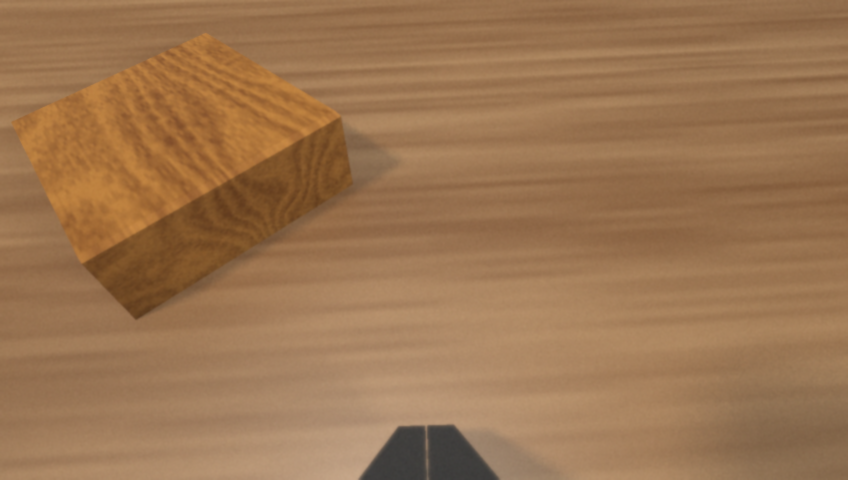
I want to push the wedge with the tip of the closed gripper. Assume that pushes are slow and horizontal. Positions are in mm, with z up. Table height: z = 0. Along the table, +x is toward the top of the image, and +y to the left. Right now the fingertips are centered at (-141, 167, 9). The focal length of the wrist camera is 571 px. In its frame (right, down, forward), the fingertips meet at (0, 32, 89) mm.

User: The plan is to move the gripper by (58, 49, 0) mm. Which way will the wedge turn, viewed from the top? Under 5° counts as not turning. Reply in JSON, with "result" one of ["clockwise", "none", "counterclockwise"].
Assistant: {"result": "none"}

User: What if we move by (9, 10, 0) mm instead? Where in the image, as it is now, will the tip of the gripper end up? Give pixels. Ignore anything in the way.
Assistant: (362, 389)

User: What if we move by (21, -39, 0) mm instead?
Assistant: (646, 317)
